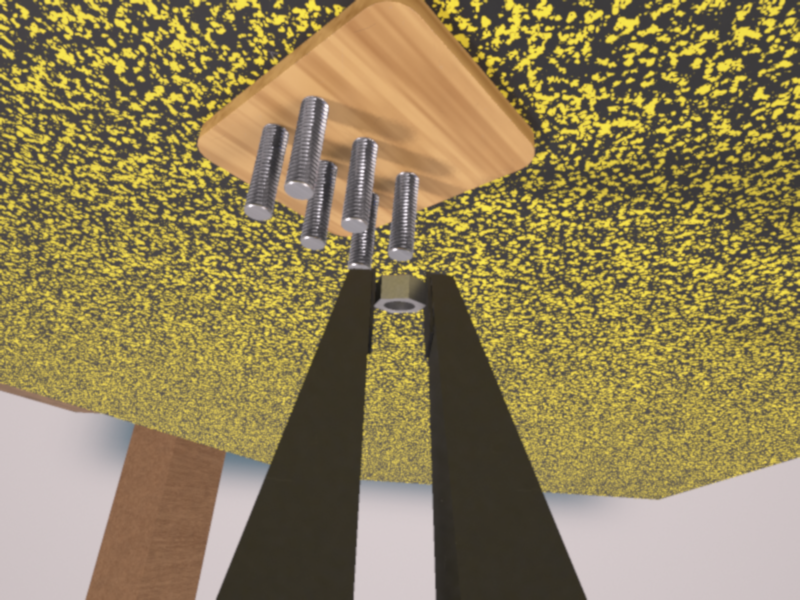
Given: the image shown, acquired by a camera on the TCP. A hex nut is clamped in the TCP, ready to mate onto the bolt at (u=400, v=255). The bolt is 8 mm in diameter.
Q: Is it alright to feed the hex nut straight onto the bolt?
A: No. Tilt the hex nut's back end 2° left and 6° to the near side, pivoting on its leading end. Move the hex nut 0.7 mm left and 11.8 mm to the far side. Then guide it straight on.
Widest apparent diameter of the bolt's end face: 25 px
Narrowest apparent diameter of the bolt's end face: 12 px
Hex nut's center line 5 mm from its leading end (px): (399, 299)
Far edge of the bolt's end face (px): (399, 261)
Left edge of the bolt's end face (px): (388, 254)
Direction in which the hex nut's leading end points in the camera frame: [0.04, -0.95, 0.31]
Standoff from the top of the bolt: 14.9 mm
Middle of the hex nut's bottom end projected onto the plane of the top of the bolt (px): (404, 236)
